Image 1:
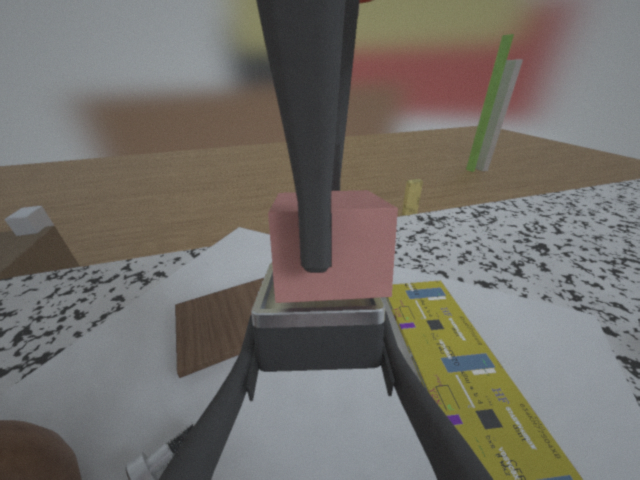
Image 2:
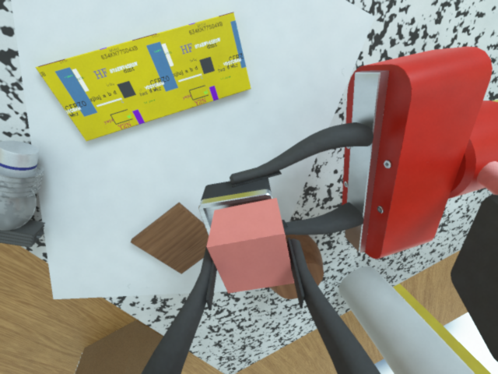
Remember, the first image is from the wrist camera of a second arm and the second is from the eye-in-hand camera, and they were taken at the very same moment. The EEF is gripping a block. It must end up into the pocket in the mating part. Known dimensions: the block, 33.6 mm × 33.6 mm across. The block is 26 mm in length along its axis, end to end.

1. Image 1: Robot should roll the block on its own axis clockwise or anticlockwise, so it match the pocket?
clockwise

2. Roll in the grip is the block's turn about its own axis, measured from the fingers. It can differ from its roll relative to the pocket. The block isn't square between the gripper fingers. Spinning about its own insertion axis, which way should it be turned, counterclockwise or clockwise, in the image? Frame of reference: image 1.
clockwise

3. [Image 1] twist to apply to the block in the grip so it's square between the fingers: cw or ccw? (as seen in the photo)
cw

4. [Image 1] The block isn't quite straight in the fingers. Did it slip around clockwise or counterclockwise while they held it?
It slipped around counterclockwise, 11 degrees.

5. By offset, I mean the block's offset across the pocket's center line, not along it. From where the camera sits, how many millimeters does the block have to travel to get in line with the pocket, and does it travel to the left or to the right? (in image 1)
4 mm, to the left

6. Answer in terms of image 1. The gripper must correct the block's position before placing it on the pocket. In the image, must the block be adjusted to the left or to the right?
To the left

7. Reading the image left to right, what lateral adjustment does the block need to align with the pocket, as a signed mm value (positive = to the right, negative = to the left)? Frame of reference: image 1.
-4 mm

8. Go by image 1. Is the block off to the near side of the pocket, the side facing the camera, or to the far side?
near

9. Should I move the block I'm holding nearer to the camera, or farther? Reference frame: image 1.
I should move it farther.

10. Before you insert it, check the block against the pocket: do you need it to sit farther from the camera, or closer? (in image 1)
Farther
